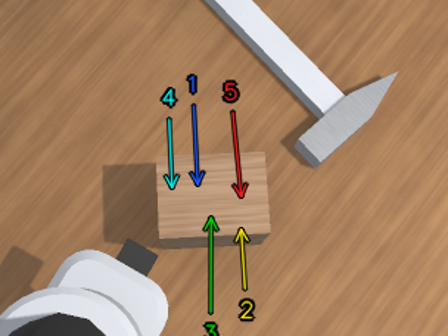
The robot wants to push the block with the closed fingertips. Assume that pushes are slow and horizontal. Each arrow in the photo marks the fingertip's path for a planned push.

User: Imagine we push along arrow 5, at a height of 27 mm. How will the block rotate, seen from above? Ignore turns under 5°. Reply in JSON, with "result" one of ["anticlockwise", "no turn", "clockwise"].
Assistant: {"result": "clockwise"}
